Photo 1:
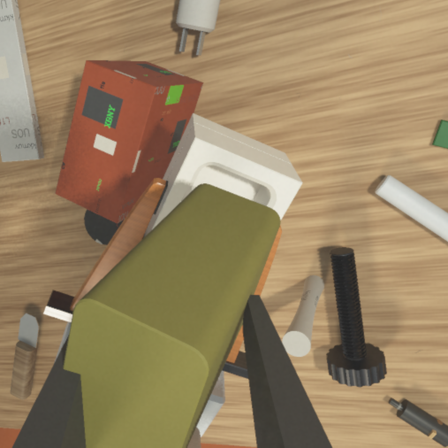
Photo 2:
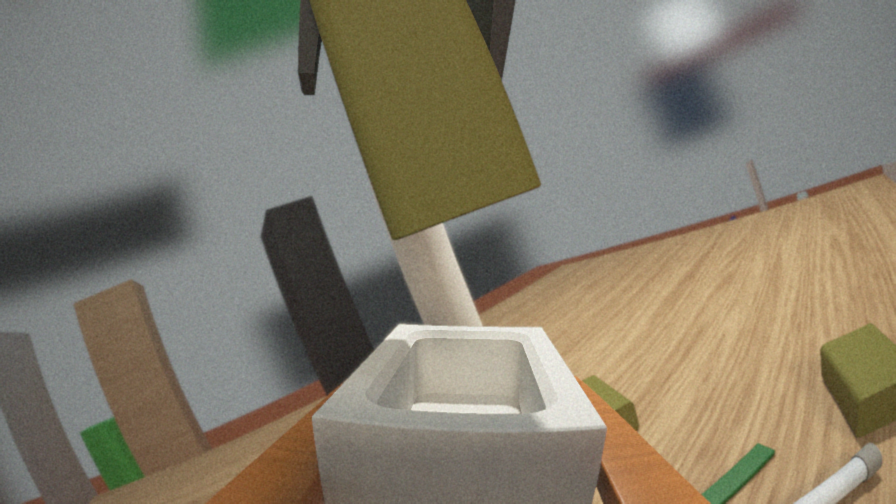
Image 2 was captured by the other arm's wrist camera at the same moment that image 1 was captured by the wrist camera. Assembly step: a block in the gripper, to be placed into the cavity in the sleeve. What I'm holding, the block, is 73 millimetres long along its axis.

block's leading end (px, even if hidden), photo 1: x=218, y=260
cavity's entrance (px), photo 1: x=212, y=231
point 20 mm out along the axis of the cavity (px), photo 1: x=216, y=256
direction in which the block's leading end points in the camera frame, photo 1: [0.37, -0.34, 0.86]
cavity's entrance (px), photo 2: x=465, y=359
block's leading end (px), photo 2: x=456, y=214
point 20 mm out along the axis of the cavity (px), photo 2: x=467, y=274
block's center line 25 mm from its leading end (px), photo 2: x=420, y=118
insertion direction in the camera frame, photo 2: [-0.01, 1.00, 0.03]
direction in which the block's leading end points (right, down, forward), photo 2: [0.35, 0.93, 0.11]
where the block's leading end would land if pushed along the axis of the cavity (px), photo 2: x=454, y=351
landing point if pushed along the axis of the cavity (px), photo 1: x=212, y=216
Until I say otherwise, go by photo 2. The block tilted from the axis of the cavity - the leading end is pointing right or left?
right
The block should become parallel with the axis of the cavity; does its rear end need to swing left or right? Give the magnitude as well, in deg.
20.7 degrees right
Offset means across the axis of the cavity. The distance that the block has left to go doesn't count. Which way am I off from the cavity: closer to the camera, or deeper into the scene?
Deeper into the scene.
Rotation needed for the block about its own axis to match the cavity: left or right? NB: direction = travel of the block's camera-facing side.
left
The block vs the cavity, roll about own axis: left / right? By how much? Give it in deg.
9.8 degrees right
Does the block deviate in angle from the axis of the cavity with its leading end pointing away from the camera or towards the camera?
away
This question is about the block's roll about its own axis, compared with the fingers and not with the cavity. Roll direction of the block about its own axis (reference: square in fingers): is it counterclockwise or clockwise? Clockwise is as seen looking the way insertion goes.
clockwise
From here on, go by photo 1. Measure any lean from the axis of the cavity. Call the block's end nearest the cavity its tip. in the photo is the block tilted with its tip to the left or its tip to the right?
right
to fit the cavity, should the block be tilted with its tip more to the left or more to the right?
left
